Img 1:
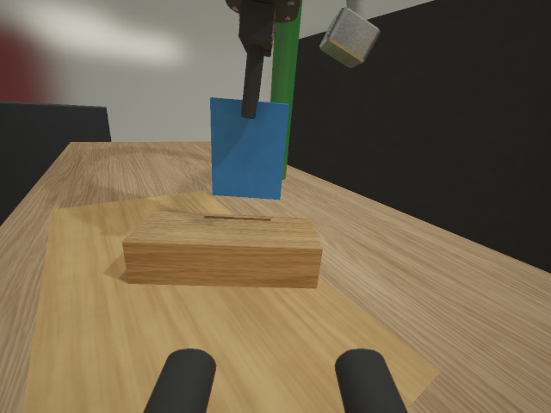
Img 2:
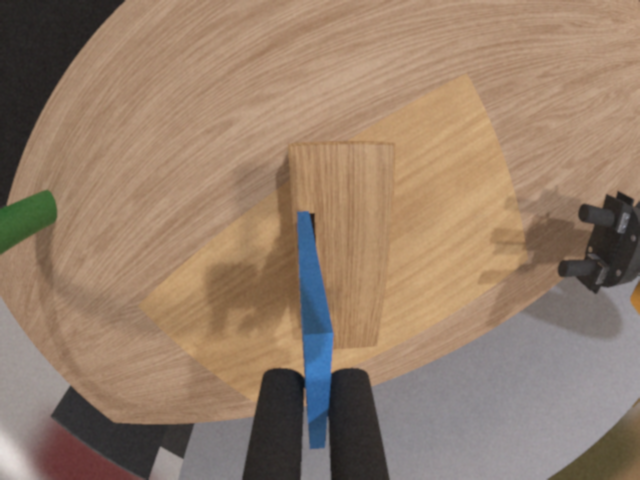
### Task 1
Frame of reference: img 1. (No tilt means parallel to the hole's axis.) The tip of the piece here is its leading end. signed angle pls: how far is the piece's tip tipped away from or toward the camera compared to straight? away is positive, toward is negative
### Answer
+5°

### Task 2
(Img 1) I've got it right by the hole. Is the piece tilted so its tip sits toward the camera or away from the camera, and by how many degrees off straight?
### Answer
Tip away from the camera, 5°

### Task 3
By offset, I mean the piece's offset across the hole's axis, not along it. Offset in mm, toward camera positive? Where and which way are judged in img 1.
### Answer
-3 mm

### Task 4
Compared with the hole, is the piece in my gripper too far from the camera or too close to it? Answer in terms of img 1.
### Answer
It's too far from the camera.

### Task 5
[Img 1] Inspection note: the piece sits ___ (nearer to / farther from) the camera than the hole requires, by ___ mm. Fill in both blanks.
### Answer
Farther from, 3 mm

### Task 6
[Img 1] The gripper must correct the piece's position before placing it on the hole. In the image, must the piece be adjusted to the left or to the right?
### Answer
To the left

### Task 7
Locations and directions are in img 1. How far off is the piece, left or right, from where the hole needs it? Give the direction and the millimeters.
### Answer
8 mm right

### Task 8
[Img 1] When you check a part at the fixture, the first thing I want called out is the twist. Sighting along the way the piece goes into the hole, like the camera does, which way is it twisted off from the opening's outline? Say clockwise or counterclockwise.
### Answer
clockwise
